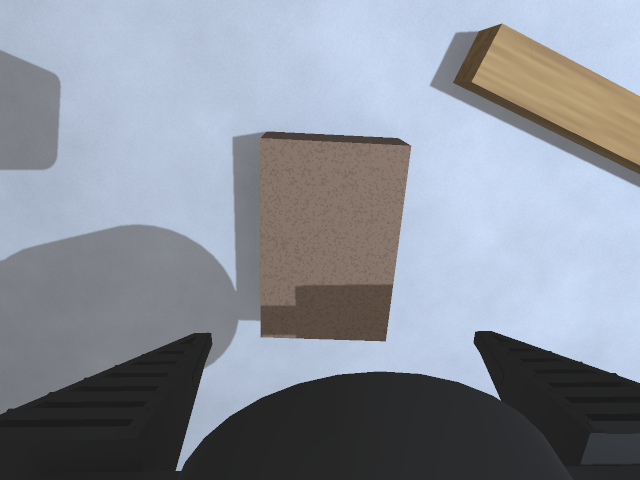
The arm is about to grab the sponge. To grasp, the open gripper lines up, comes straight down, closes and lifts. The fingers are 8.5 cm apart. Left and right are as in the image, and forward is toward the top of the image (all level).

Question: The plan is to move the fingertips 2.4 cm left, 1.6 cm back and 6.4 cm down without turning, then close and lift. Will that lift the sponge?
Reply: No

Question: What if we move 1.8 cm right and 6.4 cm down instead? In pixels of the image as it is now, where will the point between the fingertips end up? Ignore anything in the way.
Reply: [372, 258]

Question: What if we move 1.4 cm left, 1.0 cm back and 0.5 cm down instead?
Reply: [301, 354]

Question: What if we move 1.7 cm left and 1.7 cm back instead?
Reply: [293, 380]

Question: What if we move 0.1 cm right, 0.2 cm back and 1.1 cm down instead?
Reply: [343, 324]

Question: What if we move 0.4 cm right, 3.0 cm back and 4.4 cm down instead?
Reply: [343, 336]
